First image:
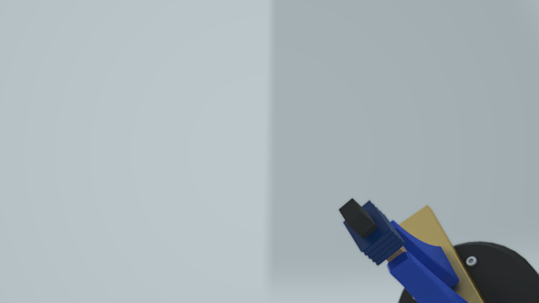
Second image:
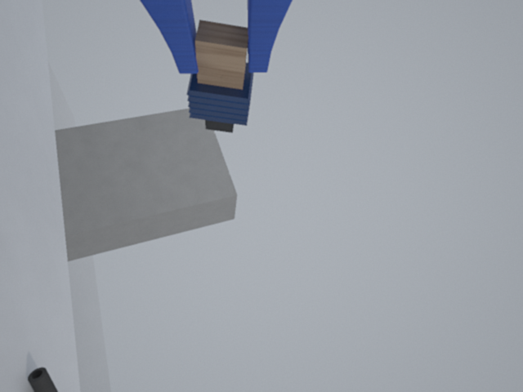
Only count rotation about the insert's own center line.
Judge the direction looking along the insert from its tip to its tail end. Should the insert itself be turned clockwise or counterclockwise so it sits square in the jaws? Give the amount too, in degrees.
clockwise, 8 deg
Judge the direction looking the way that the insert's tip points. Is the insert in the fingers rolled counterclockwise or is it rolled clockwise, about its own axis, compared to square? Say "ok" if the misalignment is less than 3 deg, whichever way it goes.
clockwise
